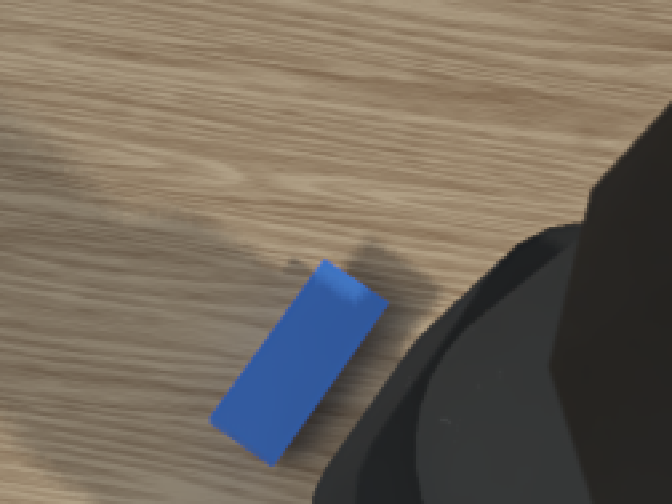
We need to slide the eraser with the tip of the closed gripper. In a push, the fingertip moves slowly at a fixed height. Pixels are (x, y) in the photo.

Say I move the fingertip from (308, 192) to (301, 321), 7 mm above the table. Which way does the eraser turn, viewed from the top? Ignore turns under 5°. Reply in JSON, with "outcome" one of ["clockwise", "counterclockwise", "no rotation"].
{"outcome": "clockwise"}
